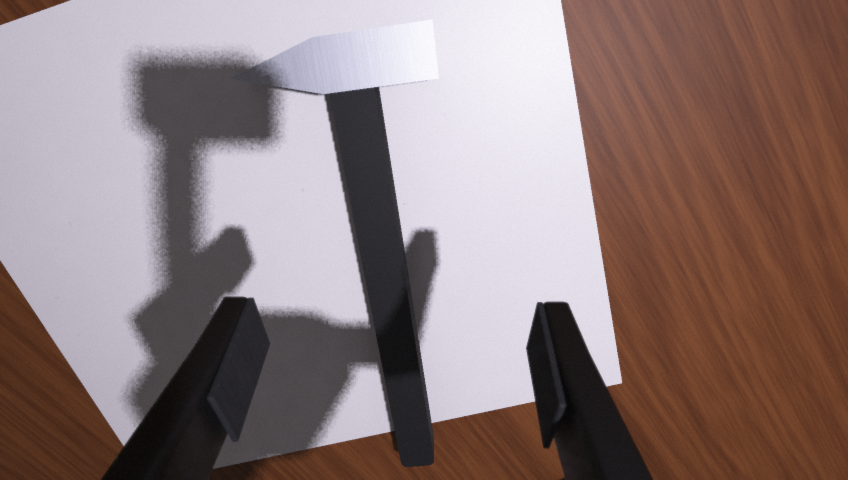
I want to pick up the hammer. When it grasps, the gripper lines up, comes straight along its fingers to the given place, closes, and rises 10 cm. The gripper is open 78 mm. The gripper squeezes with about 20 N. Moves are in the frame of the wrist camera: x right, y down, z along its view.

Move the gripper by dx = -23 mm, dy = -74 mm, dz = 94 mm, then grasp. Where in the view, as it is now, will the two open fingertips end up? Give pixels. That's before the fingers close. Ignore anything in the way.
(283, 138) and (441, 140)

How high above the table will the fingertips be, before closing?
10 mm

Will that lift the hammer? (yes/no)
yes

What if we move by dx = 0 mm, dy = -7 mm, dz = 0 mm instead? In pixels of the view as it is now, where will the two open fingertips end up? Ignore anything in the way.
(262, 296) and (530, 301)

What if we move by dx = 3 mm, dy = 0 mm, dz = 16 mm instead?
(288, 312) and (527, 316)
